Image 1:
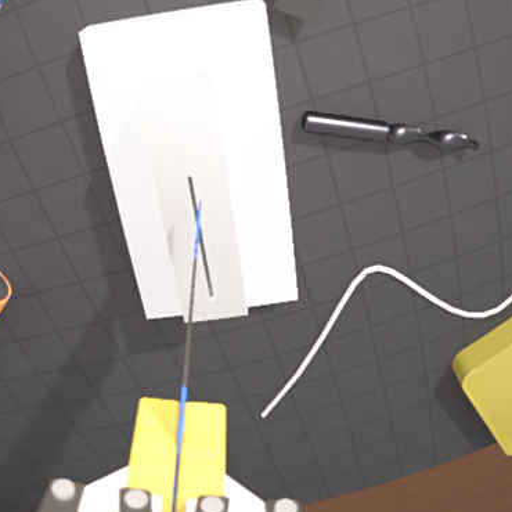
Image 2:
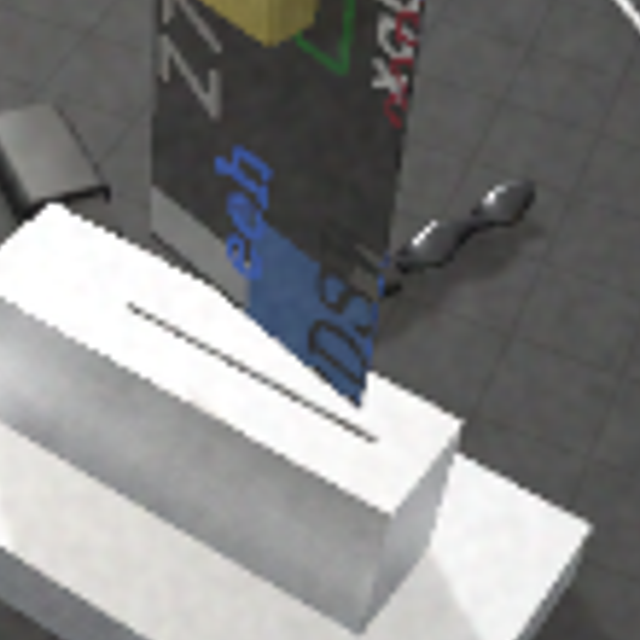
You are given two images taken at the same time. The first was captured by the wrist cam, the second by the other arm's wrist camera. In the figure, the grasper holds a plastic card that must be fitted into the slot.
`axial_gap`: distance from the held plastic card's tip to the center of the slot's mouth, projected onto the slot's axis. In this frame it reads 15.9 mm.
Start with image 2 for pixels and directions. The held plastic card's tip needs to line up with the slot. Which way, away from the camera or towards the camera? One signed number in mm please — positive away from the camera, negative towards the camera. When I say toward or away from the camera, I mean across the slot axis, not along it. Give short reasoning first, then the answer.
Image 2: tip at (251, 320), slot at (248, 370)
Image 1: tip at (194, 267), slot at (201, 241)
Let g be the gap along the axis, d the offset away from image 2's camera, and s the offset to the right in image 2
s ≈ -0.5 mm
In image 2 it looks 8.9 mm out along the axis: 0.68 g + 0.73 d = 8.9
In image 1 it looks 9.2 mm out along the axis: 0.51 g - 0.52 d + 0.68 s = 9.2
Solving: g = 16.0 mm, d = -2.7 mm
Answer: +2.7

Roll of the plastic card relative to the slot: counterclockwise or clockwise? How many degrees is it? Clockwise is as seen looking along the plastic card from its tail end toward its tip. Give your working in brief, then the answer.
Across its tip, its midline runs from (156, 240) to (354, 406)
Matched to the slot, that would run from (133, 257) to (376, 385)
So it's rolled about 14° clockwise
Answer: Clockwise, 14°

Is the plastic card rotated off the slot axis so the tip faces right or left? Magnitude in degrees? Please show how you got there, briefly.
Tip at (251, 320)
50 mm back along its center line: (270, 100)
If it were straight, that would be at (278, 96)
The difference has a component of 7.6 px left
At about 6.41 px/mm, that's 7.6 / 6.41 = 1.2 mm
Its tail end leans asin(1.2 / 50) = 1° that way, so its tip points right
Answer: Right, 1°
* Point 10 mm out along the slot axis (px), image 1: (201, 255)
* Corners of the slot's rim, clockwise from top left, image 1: (187, 179), (191, 178), (213, 296), (209, 297)
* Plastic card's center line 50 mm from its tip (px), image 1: (186, 362)
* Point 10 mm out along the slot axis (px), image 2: (253, 332)
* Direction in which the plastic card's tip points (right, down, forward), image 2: [0.02, 0.71, 0.71]
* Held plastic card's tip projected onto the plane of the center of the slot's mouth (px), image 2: (244, 381)
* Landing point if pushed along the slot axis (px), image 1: (194, 244)

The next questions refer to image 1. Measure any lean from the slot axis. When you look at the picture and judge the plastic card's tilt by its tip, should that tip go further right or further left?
The tip should go further left.

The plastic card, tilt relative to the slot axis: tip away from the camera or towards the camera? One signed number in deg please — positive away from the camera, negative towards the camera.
0

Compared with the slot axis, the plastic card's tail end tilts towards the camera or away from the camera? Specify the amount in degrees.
0°
